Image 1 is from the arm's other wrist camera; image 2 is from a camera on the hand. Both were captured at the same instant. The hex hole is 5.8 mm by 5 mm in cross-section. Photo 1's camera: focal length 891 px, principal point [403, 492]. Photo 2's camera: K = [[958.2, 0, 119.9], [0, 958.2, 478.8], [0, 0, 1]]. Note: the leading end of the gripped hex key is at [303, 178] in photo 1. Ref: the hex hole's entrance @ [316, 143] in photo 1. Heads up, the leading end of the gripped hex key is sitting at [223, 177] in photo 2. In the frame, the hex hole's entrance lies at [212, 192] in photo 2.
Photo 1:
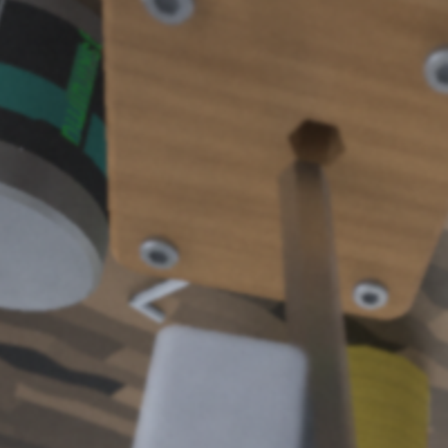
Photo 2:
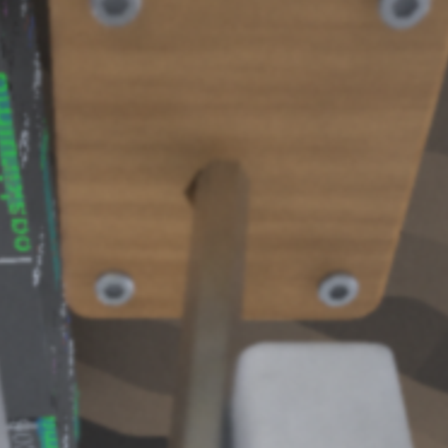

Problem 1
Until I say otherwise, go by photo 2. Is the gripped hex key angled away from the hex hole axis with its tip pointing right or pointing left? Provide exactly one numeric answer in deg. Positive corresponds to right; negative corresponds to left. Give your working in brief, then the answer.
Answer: Tip at [223, 177]
30 mm back along its center line: [202, 429]
If it were straight, that would be at [252, 407]
The difference has a component of 52.2 px left
At about 13.37 px/mm, that's 52.2 / 13.37 = 3.9 mm
Its rear end leans asin(3.9 / 30) = 7° that way, so its tip points right
Answer: 7
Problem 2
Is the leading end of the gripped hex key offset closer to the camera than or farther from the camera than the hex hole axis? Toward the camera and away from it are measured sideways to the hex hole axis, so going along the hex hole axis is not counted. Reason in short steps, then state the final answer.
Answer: Photo 2: tip at [223, 177], hex hole at [212, 192]
Photo 1: tip at [303, 178], hex hole at [316, 143]
Let g be the gap along the axis, d the offset away from photo 2's camera, and s the offset to the right in photo 2
s ≈ 1.2 mm
In photo 2 it looks -1.3 mm out along the axis: 0.56 g + 0.83 d - 0.01 s = -1.3
In photo 1 it looks 3.3 mm out along the axis: 0.64 g - 0.76 d + 0.07 s = 3.3
Solving: g = 1.8 mm, d = -2.7 mm
Answer: closer
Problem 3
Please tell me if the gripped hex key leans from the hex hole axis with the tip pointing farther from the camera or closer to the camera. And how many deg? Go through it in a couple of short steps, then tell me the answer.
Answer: If it were straight, the gripped hex key would be seen about 33° from end-on
It's seen about 38° from end-on
Its rear end leans 38 - 33 = 5° farther from the camera, so its tip points closer to the camera
Answer: closer, 5 degrees
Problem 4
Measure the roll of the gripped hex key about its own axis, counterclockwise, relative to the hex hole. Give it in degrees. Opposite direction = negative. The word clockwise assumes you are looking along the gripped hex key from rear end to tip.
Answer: 0
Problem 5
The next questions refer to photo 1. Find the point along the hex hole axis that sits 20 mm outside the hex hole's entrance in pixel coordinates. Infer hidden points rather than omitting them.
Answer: [300, 304]
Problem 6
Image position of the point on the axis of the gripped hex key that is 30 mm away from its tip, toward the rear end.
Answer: [323, 422]
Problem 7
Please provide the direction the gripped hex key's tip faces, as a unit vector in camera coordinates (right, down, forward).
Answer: [-0.11, -0.84, 0.54]
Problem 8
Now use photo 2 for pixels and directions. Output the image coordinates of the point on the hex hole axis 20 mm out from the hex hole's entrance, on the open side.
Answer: [227, 330]
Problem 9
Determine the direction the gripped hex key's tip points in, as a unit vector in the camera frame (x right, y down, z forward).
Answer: [0.11, -0.82, 0.56]
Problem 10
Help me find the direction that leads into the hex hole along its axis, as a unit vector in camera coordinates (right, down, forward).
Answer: [0.00, -0.77, 0.64]
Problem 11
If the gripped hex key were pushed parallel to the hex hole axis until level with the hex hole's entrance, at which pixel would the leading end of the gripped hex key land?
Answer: [222, 166]
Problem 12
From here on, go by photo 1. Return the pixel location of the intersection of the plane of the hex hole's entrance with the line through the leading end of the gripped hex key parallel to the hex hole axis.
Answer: [304, 165]
